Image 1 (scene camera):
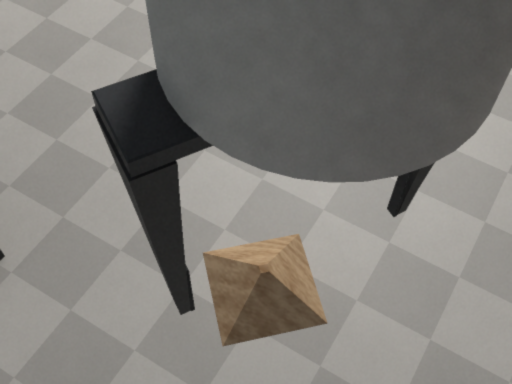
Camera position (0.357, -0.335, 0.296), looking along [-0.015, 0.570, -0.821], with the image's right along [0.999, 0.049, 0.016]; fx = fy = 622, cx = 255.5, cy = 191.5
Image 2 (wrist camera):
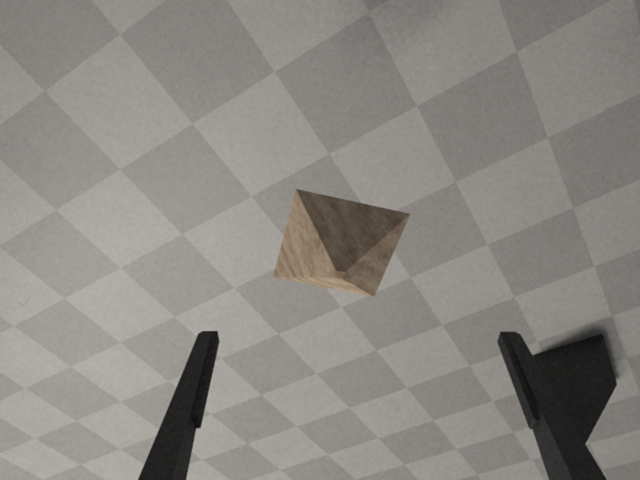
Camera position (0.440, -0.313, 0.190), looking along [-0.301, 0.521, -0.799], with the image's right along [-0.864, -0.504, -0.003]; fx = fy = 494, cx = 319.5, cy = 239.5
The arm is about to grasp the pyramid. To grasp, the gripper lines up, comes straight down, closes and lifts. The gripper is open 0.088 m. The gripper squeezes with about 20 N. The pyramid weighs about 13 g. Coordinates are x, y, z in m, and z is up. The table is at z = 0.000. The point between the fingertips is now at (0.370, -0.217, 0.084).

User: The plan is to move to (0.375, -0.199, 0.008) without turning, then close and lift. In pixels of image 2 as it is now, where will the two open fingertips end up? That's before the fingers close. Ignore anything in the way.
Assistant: (220, 229) and (413, 230)

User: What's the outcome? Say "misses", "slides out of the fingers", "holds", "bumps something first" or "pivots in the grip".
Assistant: slides out of the fingers

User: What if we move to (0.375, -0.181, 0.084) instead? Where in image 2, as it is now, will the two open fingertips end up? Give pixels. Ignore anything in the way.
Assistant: (165, 392) and (416, 393)

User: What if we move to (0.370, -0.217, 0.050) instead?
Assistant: (234, 266) and (472, 266)
